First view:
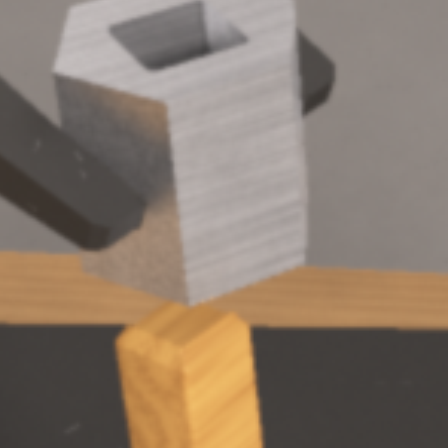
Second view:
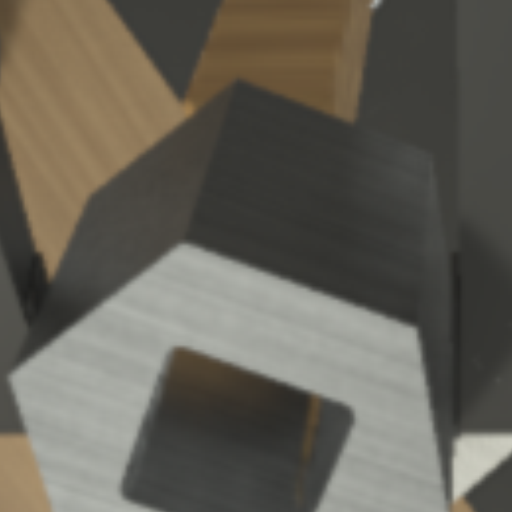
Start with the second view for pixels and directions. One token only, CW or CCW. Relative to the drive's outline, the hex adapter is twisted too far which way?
CW
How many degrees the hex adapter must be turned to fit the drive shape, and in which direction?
22° counterclockwise
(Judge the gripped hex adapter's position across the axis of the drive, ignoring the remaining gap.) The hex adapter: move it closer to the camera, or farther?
Closer
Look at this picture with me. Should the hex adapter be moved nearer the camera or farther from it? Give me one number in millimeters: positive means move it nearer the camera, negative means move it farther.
+2 mm
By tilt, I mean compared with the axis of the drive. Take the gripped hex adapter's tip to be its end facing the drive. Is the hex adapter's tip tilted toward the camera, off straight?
Yes.
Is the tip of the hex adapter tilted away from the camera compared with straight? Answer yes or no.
no
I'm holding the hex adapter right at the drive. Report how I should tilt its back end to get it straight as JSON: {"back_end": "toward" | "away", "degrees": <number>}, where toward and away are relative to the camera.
{"back_end": "toward", "degrees": 2}
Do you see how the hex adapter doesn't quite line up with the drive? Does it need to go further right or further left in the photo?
It needs to go further left.
